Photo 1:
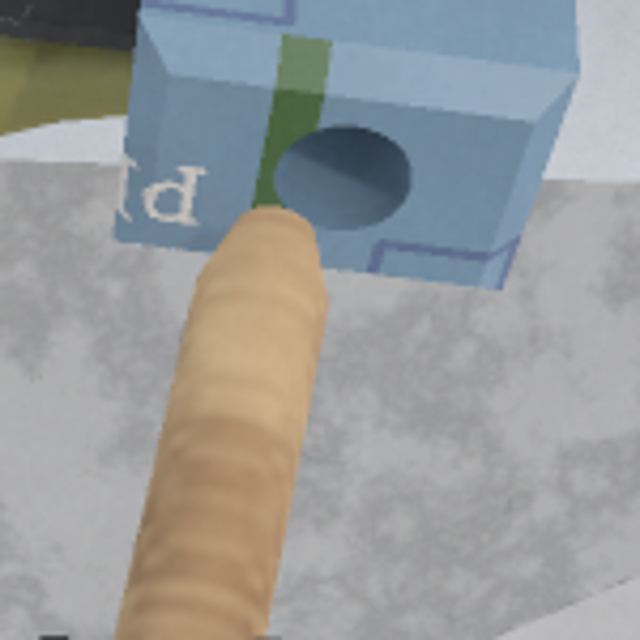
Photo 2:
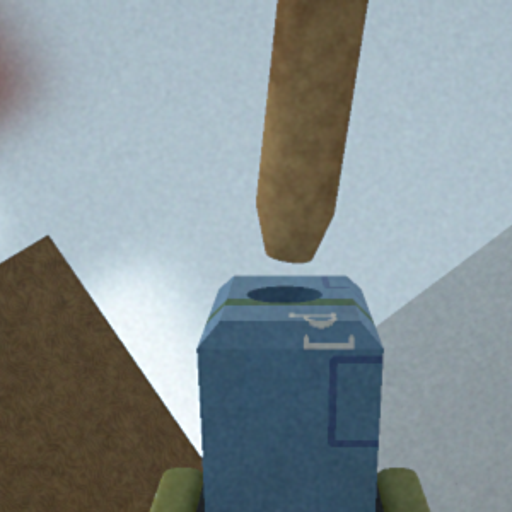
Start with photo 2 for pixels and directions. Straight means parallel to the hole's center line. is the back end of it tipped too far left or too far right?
right
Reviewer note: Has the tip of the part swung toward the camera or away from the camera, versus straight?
The tip has swung 6.1° away from the camera.
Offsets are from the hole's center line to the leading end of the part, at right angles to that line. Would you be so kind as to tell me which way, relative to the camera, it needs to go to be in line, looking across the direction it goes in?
Away from the camera
